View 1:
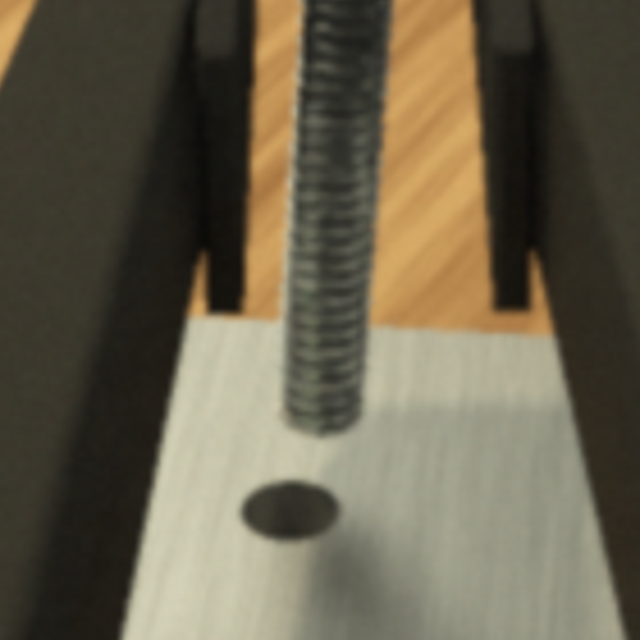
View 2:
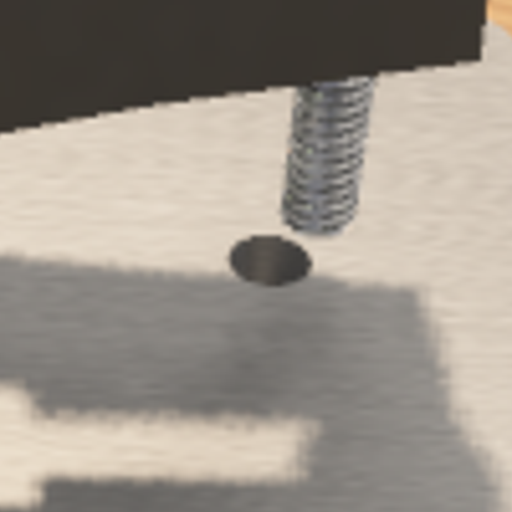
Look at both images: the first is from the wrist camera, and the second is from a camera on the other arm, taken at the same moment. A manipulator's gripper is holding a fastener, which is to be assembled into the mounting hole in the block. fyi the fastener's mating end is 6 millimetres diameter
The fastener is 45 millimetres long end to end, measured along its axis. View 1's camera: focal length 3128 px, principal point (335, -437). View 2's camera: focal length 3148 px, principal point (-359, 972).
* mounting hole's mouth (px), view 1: (290, 510)
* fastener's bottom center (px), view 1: (318, 412)
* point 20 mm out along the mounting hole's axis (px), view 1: (284, 243)
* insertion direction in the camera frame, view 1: [0.02, 0.95, 0.33]
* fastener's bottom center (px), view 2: (317, 216)
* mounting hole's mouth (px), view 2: (269, 260)
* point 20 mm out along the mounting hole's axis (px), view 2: (306, 42)
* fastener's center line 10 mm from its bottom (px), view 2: (331, 112)
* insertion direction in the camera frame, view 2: [0.02, 0.64, 0.77]
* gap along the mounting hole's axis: 5.7 mm
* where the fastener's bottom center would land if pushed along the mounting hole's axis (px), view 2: (306, 275)
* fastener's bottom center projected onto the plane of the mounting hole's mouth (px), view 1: (320, 485)
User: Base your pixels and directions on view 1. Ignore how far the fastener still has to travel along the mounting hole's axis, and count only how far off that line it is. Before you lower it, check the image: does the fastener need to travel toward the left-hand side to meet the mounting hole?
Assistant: Yes
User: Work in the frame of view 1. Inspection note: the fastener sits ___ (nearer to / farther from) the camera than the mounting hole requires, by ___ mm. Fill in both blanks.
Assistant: Farther from, 2.6 mm
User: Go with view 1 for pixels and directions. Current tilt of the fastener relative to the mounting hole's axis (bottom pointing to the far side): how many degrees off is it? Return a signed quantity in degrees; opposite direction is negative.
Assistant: +3
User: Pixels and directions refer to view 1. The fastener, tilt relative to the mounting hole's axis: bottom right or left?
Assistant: left
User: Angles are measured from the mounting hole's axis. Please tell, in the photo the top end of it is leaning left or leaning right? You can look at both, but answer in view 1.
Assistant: right
